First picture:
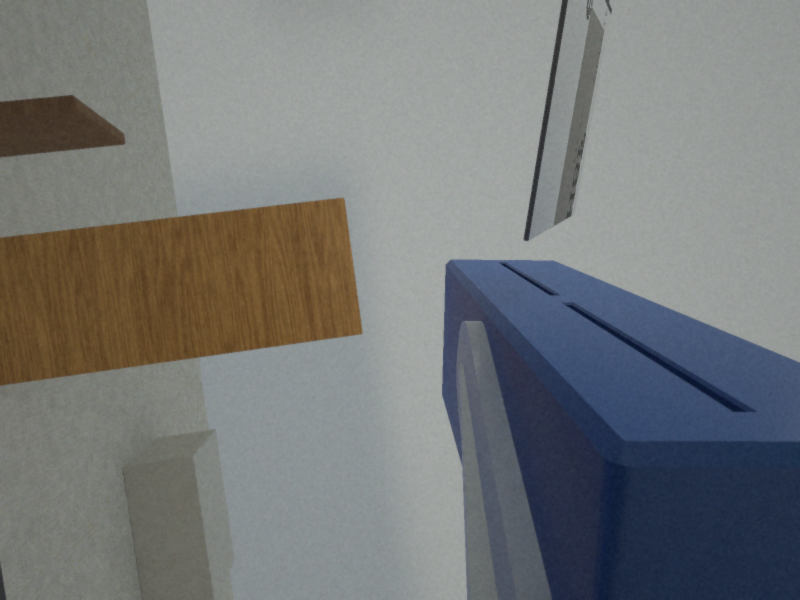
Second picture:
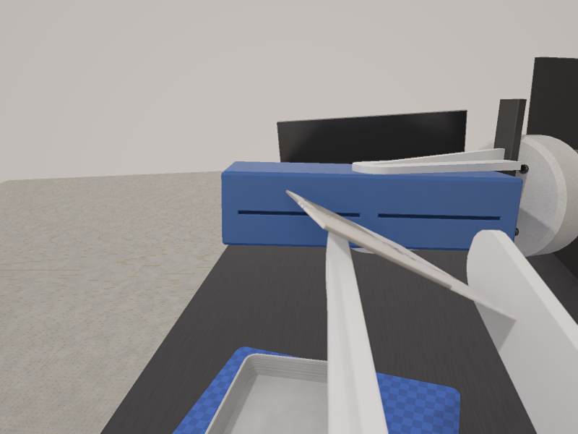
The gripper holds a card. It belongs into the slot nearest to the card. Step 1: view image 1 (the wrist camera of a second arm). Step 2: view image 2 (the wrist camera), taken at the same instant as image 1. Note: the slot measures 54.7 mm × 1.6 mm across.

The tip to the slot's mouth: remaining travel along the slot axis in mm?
13.3 mm

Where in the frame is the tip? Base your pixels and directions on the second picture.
(344, 218)

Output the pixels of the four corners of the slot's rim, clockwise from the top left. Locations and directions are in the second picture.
(240, 210), (358, 213), (358, 217), (240, 214)

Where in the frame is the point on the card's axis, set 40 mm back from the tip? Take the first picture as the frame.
(589, 17)

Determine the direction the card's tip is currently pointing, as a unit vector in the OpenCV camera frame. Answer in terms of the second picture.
[-0.10, -0.15, 0.98]

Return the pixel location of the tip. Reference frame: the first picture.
(553, 225)

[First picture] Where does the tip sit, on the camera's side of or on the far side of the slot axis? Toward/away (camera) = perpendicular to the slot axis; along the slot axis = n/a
Camera's side

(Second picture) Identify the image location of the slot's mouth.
(299, 214)

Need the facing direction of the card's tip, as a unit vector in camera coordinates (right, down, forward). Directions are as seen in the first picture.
[-0.10, 0.96, 0.28]

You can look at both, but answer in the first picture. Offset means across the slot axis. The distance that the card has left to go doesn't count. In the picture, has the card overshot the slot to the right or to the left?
It has overshot to the right.

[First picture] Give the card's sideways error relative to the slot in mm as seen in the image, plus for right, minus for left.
+6.0 mm

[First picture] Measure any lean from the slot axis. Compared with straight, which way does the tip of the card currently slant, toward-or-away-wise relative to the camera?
Away from the camera

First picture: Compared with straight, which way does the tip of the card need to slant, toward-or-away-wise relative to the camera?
Toward the camera

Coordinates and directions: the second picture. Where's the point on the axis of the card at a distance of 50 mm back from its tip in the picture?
(381, 244)

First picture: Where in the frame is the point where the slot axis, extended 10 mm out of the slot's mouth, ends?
(525, 234)

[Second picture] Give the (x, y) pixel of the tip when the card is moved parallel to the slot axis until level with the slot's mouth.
(340, 211)

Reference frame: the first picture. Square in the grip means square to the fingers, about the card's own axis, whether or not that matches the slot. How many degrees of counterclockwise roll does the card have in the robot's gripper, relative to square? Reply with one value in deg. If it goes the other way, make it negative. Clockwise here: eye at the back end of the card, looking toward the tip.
-25

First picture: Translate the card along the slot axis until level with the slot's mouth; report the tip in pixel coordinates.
(549, 287)

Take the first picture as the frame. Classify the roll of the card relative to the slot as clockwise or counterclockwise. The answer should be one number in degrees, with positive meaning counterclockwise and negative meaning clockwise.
-25

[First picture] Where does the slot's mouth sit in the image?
(523, 275)

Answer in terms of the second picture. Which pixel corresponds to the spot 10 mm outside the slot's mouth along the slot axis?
(299, 219)

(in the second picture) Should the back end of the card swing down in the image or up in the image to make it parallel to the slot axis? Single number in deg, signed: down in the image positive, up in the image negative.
5

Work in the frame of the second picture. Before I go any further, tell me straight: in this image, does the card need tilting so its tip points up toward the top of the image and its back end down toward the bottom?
Yes
